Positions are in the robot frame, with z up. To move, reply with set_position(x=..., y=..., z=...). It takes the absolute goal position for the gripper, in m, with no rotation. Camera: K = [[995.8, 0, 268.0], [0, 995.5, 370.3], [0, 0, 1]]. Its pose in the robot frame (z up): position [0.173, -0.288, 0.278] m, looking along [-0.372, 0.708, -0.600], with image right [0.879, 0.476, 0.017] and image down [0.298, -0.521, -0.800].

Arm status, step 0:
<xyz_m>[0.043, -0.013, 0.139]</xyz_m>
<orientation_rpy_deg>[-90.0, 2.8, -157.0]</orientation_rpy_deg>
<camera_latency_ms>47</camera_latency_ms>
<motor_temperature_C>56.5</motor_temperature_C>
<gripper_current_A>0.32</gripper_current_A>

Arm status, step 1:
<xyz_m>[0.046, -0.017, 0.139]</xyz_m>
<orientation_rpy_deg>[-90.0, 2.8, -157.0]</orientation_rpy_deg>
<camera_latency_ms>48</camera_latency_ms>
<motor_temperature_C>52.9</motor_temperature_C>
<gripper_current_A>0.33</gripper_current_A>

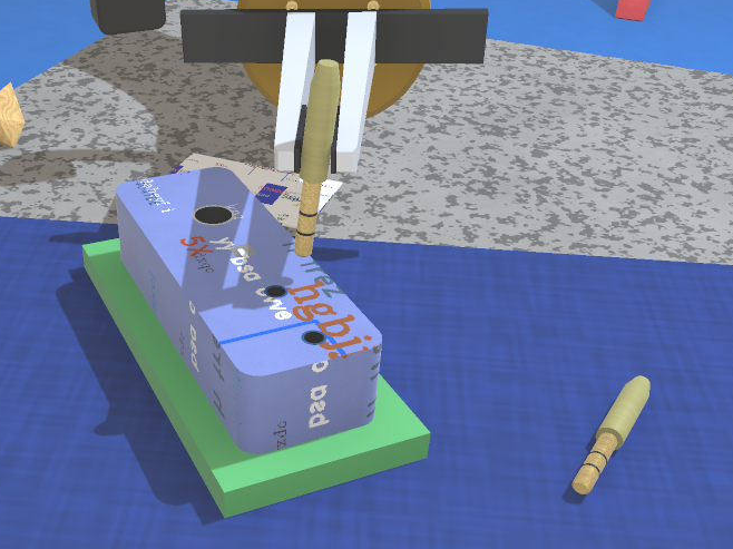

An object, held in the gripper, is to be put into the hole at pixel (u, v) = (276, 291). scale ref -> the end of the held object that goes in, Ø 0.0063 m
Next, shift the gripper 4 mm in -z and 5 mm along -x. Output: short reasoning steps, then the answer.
Now at [0.046, -0.017, 0.139]
Move by [-0.005, 0.000, -0.004]
x: 0.046 - 0.005 = 0.041
y: -0.017 + 0.000 = -0.017
z: 0.139 - 0.004 = 0.135
Final answer: set_position(x=0.041, y=-0.017, z=0.135)

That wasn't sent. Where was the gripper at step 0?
[0.043, -0.013, 0.139]

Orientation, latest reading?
[-90.0, 2.8, -157.0]

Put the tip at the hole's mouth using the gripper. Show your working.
Now at [0.046, -0.017, 0.139]
Move by [-0.003, -0.013, -0.010]
x: 0.046 - 0.003 = 0.043
y: -0.017 - 0.013 = -0.030
z: 0.139 - 0.010 = 0.129
Final answer: set_position(x=0.043, y=-0.030, z=0.129)
